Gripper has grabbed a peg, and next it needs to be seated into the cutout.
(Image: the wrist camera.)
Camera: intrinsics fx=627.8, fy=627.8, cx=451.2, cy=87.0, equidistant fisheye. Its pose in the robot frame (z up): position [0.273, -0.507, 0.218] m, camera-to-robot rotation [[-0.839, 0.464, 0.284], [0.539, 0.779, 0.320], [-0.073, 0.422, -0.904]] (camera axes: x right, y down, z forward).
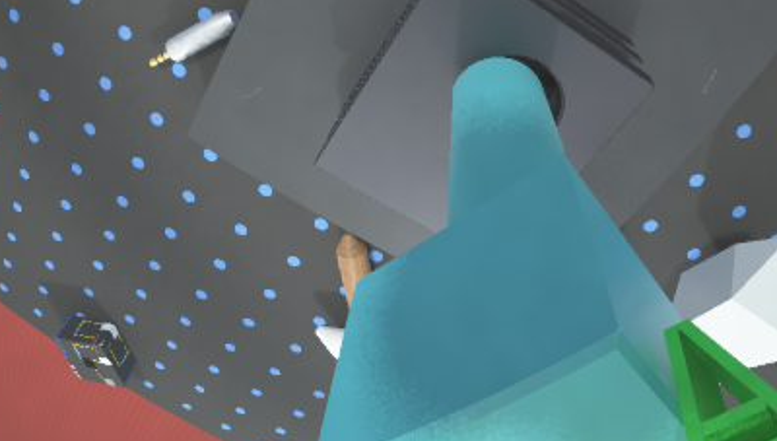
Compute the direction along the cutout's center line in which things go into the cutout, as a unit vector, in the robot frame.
[0.00, 0.00, -1.00]

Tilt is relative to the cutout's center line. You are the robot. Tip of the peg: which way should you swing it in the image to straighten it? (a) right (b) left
a

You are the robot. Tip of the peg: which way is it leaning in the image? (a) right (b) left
b

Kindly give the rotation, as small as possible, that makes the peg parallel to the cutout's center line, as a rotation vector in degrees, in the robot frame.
[-3, 6, 0]

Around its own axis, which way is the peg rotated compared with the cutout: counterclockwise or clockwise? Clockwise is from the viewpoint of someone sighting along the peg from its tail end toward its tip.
clockwise

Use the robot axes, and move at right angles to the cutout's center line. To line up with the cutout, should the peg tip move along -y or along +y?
+y

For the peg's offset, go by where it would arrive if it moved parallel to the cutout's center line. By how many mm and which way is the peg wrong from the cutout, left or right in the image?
4.0 mm left

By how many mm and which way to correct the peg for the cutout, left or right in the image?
4.0 mm right

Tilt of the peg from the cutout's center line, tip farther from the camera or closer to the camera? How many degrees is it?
farther, 5 deg

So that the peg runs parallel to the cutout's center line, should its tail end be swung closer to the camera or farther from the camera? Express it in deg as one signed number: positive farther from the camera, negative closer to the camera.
5

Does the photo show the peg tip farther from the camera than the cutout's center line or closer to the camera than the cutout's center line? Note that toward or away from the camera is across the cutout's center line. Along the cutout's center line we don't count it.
closer

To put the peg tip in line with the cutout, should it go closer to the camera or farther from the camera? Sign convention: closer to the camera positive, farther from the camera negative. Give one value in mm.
-1.8

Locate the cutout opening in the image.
[512, 104]

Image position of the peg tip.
[497, 102]

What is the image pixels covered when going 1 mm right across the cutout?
3.6

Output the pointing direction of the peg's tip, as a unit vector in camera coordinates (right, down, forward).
[0.02, -0.33, 0.94]

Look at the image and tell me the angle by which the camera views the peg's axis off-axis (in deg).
21 deg

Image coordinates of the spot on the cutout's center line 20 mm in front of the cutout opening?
[513, 139]

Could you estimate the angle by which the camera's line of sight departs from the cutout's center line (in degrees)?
27 deg

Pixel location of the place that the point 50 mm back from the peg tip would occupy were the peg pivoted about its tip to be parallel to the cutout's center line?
[495, 211]

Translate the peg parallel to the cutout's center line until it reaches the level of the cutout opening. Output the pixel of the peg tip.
[497, 98]

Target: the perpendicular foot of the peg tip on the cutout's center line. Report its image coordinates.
[512, 108]
